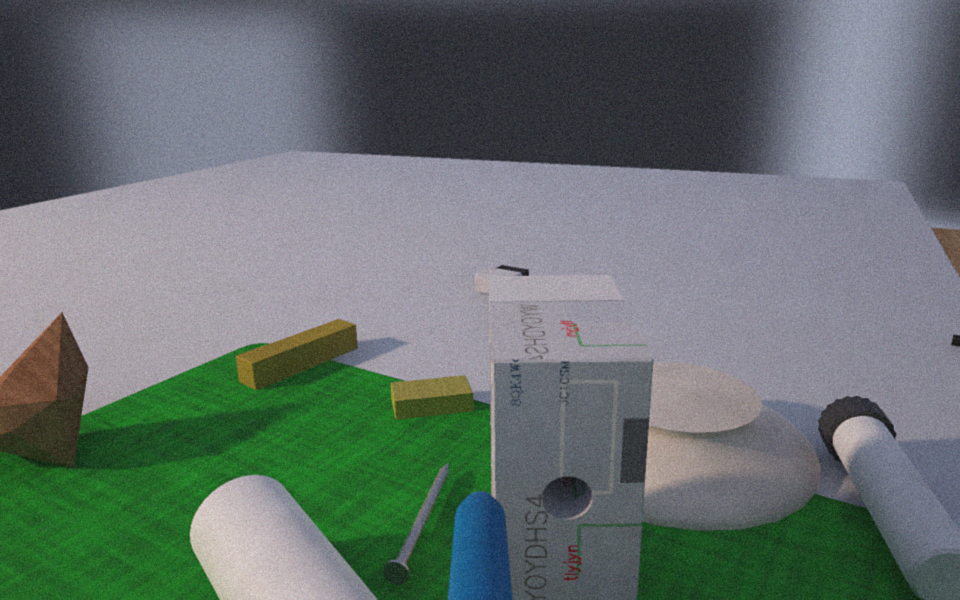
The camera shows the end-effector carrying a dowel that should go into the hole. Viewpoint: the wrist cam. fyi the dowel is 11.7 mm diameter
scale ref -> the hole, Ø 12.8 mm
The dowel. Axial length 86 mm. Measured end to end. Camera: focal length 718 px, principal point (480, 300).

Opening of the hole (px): (567, 498)
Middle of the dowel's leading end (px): (480, 507)
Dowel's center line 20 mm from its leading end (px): (480, 542)
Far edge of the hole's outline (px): (568, 519)
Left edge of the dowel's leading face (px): (463, 508)
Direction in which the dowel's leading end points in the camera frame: [0.00, -0.09, 1.00]
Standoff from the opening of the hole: 8 mm
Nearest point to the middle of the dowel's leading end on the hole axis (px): (570, 516)
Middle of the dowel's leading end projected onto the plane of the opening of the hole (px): (480, 489)

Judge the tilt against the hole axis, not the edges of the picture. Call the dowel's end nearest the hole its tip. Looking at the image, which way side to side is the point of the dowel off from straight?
Left

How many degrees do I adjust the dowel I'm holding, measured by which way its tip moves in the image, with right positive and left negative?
2°

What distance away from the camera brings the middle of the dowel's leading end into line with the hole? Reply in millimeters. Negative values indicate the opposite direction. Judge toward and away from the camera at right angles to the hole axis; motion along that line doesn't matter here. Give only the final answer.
5

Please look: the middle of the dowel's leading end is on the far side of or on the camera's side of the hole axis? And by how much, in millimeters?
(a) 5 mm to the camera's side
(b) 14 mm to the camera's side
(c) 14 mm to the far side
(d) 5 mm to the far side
a

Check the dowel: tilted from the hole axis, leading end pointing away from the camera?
Yes
